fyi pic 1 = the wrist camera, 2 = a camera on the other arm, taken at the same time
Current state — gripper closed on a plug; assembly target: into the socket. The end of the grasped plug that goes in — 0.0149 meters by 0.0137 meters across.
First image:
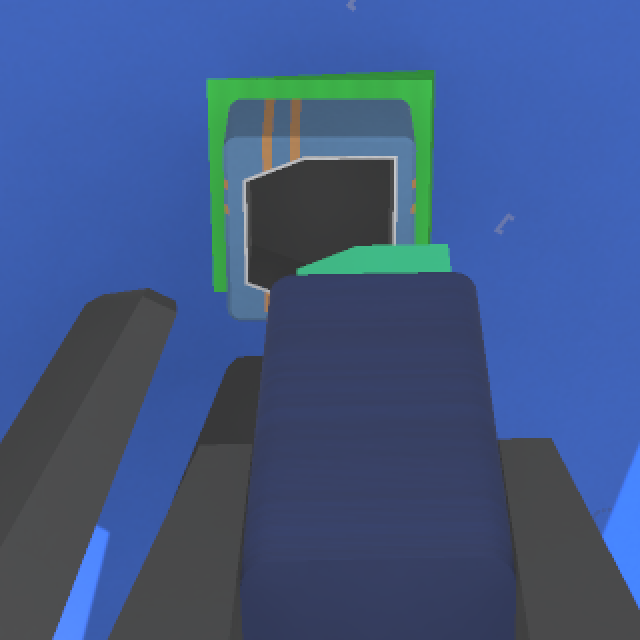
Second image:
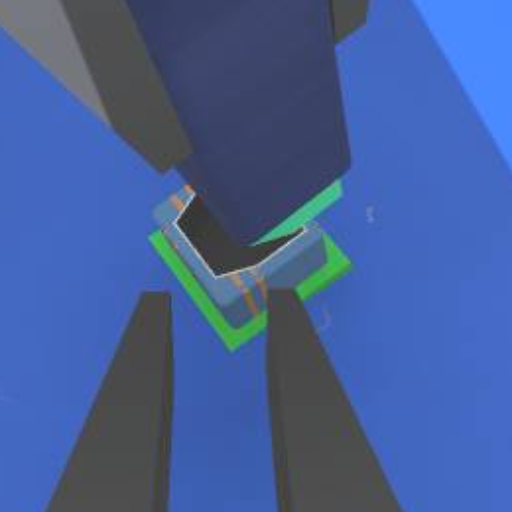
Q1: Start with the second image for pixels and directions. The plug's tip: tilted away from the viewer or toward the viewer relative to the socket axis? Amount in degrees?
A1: 1 degree away
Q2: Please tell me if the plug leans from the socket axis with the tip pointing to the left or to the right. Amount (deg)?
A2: 1 degree right
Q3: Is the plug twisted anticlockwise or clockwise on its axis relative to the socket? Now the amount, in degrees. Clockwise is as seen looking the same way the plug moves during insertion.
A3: 1 degree anticlockwise
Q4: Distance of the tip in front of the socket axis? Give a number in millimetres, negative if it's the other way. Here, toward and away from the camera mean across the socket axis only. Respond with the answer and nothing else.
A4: +2.2
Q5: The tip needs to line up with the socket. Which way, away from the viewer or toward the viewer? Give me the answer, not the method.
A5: away
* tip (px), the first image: x=373, y=316
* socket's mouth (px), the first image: x=320, y=232
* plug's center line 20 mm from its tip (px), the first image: x=375, y=430
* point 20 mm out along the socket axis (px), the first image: x=320, y=327
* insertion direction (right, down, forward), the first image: [-0.05, -0.40, 0.92]
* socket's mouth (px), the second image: x=234, y=220
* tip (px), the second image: x=267, y=188
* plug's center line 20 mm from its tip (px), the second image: x=242, y=115
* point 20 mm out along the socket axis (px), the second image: x=208, y=156
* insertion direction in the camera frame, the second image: [0.16, 0.46, 0.87]
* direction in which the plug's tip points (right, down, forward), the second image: [0.18, 0.44, 0.88]
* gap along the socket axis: 10.5 mm
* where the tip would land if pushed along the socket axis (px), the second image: x=277, y=220
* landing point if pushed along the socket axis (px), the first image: x=370, y=268
